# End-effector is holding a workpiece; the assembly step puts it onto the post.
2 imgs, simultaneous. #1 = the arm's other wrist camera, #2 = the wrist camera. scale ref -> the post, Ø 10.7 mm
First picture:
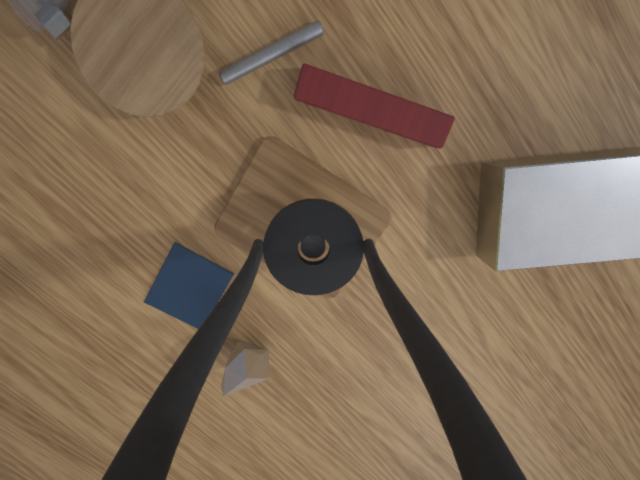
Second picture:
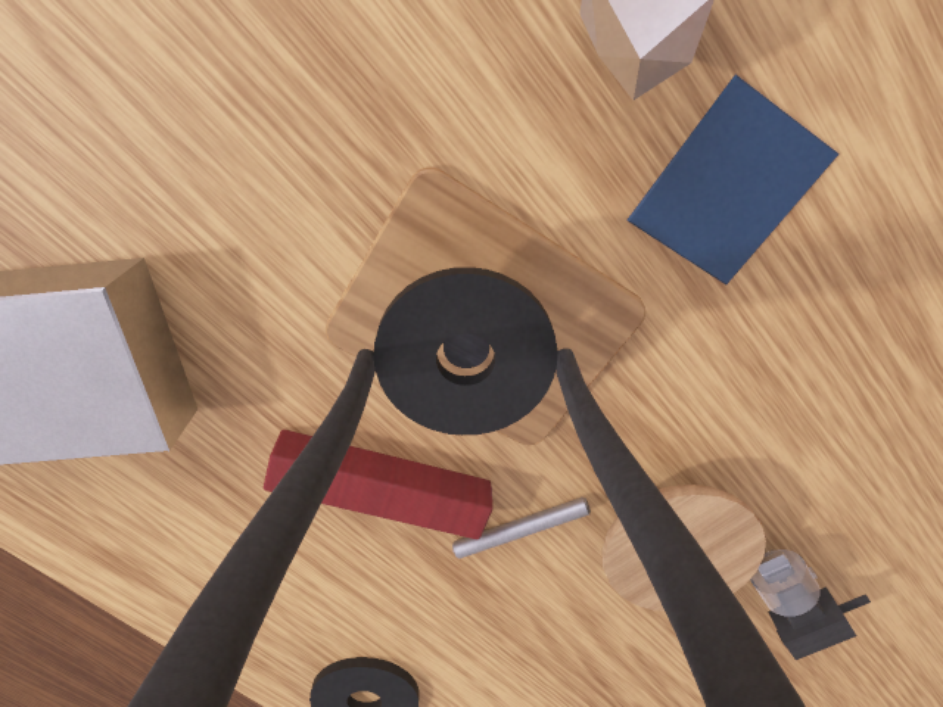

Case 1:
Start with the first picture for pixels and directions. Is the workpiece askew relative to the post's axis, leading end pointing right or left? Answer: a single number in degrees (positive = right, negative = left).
0
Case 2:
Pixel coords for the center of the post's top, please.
[313, 246]
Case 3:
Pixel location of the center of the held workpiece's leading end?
[313, 246]
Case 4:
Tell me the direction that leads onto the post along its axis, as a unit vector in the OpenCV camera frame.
[-0.01, -0.33, 0.95]
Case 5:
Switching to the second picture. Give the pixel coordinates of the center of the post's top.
[466, 348]
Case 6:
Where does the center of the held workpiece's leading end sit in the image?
[465, 351]
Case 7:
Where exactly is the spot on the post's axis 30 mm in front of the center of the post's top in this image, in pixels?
[466, 422]
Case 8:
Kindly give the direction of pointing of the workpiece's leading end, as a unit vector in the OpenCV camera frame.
[-0.01, -0.47, 0.88]
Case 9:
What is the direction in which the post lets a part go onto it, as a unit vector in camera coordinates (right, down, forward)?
[-0.01, -0.47, 0.88]
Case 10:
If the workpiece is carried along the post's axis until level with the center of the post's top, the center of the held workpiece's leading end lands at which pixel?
[465, 349]
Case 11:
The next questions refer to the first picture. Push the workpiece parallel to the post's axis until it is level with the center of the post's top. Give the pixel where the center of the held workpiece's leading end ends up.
[313, 246]
